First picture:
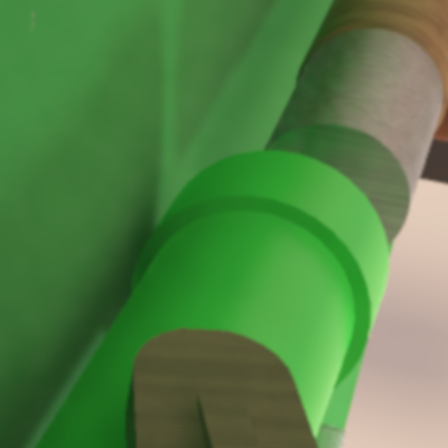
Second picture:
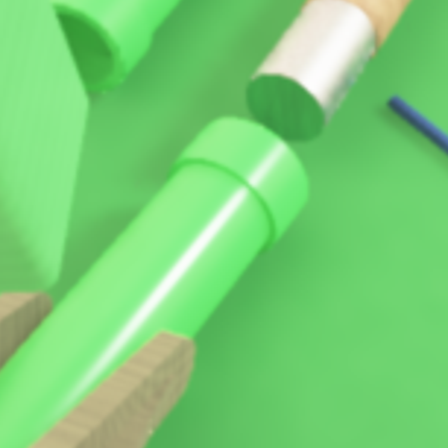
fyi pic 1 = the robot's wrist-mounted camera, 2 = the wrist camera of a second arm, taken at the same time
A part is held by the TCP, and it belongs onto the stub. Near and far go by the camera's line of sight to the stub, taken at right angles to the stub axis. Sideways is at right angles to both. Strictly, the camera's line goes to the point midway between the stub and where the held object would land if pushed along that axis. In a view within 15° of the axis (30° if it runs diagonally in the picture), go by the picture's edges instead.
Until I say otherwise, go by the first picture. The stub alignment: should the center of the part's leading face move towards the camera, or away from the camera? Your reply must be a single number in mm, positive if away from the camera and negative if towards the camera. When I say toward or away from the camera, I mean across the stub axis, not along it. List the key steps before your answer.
The first picture: leading end at [272, 256], stub at [328, 195]
The second picture: leading end at [254, 167], stub at [284, 108]
Let g be the gap along the axis, d the offset away from the first picture's camera, and s the offset to the right in the first picture
s ≈ -2.9 mm
In the first picture it looks 7.4 mm out along the axis: 0.48 g + 0.88 d + 0.02 s = 7.4
In the second picture it looks 12.0 mm out along the axis: 0.73 g - 0.23 d - 0.64 s = 12.0
Solving: g = 14.1 mm, d = 0.8 mm
So: -0.8
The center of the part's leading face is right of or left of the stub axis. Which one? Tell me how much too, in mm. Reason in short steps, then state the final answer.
Leading end at [272, 256], stub at [328, 195]
Gap along the axis ≈ 14.2 mm
Pushed straight on, it lands at [300, 191]
Its miss has a component of 27.6 px left
Scale that way ≈ 9.62 px/mm
Offset = 27.6 / 9.62 = 2.9 mm
So: Left, 2.9 mm
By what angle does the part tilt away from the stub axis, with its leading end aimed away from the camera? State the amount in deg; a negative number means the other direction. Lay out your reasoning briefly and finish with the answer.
Leading end at [272, 256]
10 mm back along its center line: [251, 299]
If it were straight, that would be at [250, 307]
The difference has a component of 7.3 px towards the camera
At about 8.93 px/mm, that's 7.3 / 8.93 = 0.8 mm
Its tail end leans asin(0.8 / 10) = 5° that way, so its leading end points away from the camera
So: +5
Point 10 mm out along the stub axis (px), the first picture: [310, 241]
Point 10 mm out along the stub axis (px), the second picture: [262, 141]
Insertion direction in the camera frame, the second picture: [0.36, -0.67, 0.65]
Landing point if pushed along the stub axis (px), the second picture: [286, 120]
